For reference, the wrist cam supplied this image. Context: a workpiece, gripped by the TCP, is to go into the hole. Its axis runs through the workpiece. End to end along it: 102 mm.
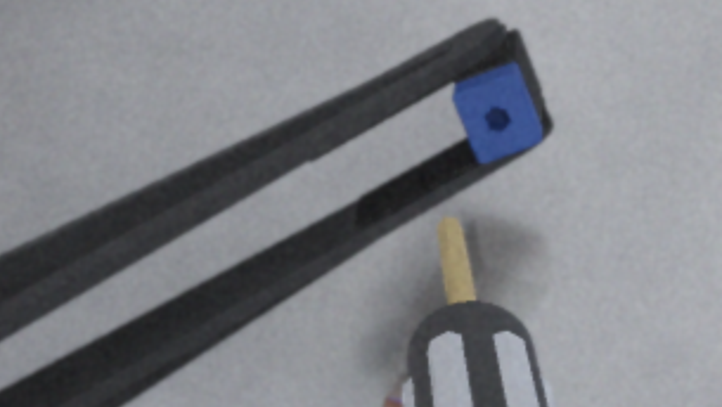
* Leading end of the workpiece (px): [449, 227]
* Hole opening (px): [497, 120]
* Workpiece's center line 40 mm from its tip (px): [476, 388]
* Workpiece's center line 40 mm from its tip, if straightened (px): [428, 382]
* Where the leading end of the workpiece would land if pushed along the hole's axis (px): [460, 146]

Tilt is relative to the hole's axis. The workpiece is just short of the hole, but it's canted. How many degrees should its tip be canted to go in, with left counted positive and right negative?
-7°

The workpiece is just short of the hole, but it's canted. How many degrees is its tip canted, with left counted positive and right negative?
+7°

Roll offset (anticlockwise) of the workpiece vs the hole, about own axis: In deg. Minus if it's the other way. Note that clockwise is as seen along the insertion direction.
-1

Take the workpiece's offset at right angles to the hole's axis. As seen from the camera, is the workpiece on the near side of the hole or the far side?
far

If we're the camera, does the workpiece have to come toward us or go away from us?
toward us
